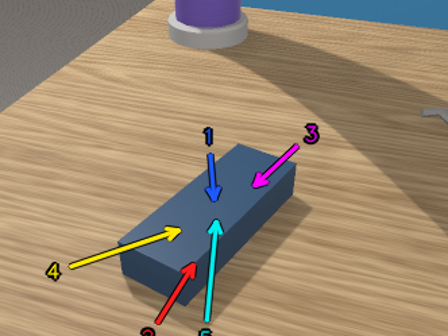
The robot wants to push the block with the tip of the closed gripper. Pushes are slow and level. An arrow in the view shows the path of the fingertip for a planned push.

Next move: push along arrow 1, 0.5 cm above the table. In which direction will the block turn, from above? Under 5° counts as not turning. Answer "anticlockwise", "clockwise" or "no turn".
clockwise
